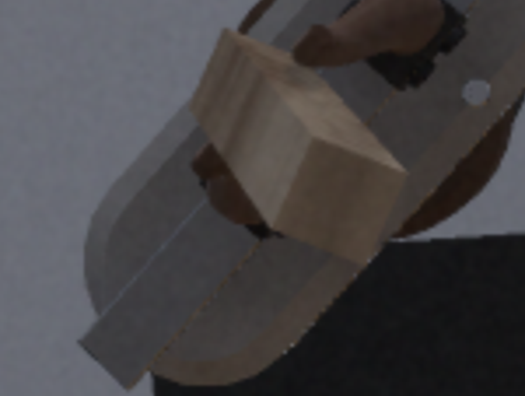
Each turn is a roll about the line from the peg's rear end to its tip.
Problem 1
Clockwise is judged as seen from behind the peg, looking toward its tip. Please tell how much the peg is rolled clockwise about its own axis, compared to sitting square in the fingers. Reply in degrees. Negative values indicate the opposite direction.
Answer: 17
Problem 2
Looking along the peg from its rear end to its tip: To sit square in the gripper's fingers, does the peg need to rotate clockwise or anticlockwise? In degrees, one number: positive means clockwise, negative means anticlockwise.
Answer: -17
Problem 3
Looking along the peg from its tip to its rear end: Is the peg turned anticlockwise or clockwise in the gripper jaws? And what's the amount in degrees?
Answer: 17° anticlockwise
